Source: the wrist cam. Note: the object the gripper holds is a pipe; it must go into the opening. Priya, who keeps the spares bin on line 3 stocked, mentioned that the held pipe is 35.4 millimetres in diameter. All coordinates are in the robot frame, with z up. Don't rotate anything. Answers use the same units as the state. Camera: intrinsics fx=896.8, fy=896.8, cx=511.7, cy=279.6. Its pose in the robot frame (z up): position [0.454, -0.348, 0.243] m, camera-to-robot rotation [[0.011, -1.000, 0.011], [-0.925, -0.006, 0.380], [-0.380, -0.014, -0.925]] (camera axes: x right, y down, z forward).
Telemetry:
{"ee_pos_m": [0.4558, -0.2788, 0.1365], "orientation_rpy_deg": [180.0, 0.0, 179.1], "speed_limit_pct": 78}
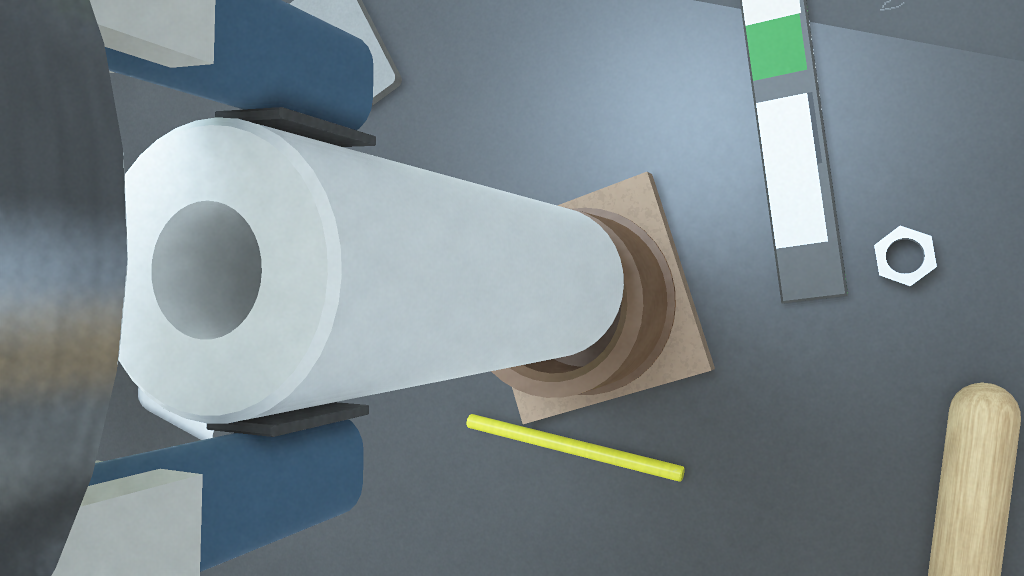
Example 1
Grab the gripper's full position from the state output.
[0.4558, -0.2788, 0.1365]
